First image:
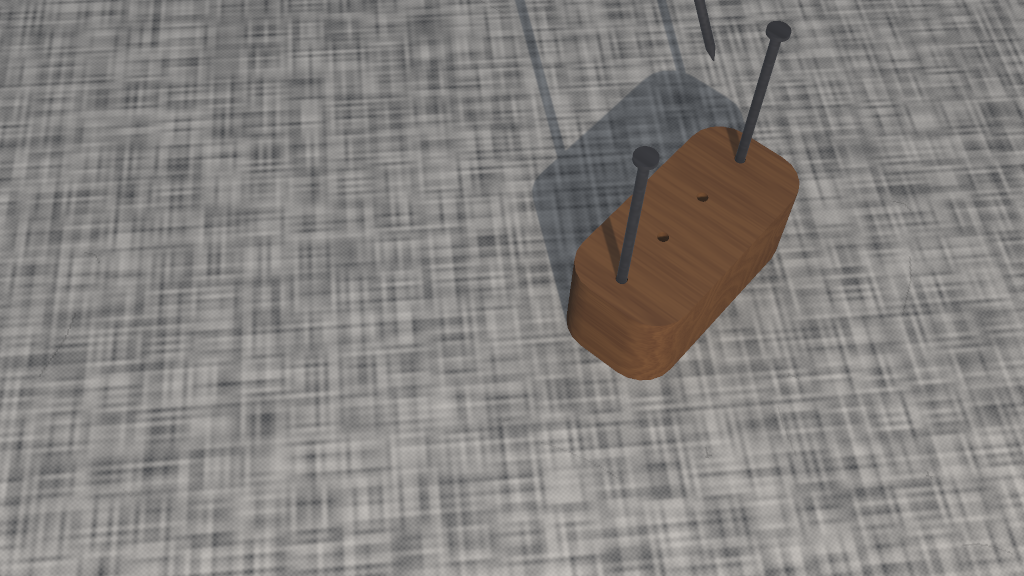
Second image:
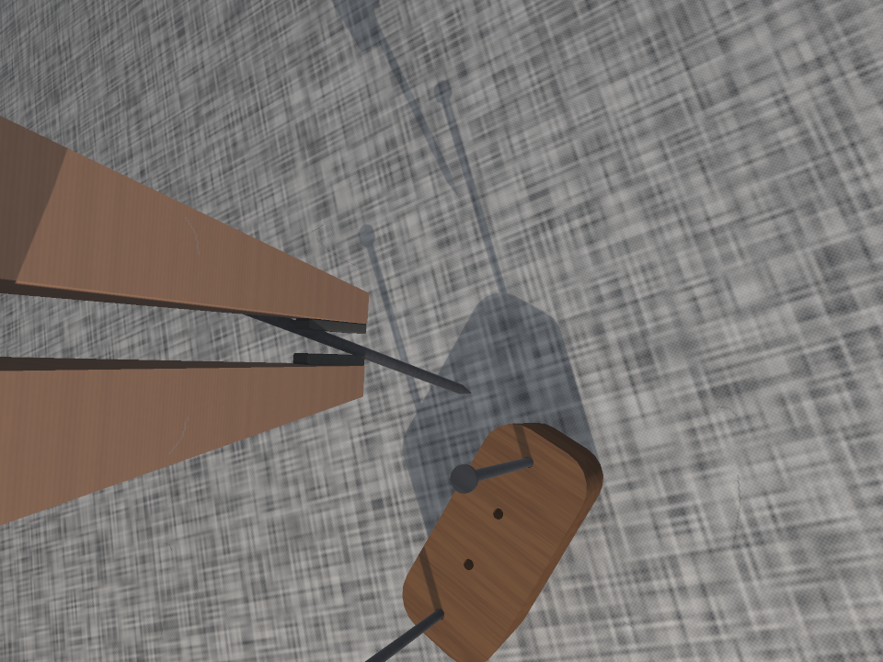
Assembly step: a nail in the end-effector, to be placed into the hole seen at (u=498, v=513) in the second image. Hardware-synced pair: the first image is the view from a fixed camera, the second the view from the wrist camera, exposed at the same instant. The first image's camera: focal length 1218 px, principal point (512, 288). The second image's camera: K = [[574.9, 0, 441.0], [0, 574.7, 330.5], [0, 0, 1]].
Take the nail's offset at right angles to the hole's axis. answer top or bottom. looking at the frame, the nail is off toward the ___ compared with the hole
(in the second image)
top
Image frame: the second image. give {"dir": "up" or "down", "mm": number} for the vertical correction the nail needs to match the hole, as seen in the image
{"dir": "down", "mm": 29.5}
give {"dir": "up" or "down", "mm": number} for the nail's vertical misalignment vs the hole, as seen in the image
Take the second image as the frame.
{"dir": "up", "mm": 29.5}
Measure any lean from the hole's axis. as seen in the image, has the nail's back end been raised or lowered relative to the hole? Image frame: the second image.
it's been raised.
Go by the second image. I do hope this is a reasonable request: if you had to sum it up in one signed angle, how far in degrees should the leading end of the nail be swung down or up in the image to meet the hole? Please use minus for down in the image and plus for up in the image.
+17°
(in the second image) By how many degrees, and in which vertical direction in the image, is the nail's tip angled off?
17° down
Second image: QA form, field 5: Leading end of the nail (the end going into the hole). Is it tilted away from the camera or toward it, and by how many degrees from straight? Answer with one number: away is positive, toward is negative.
-20°
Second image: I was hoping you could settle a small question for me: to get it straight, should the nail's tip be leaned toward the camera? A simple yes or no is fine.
No
